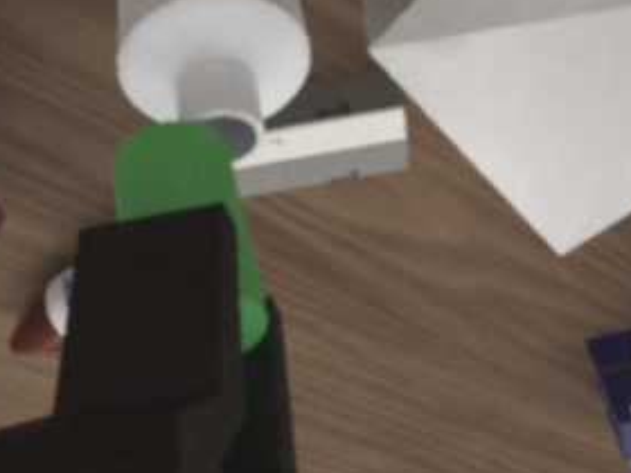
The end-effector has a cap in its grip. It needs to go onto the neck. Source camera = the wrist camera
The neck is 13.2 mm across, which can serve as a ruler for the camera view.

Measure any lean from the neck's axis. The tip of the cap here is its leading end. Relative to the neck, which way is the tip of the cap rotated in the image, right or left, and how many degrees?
Left, 4.7 degrees
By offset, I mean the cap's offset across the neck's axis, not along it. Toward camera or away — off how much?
2.1 mm away from the camera.
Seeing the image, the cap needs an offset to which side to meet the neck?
The right
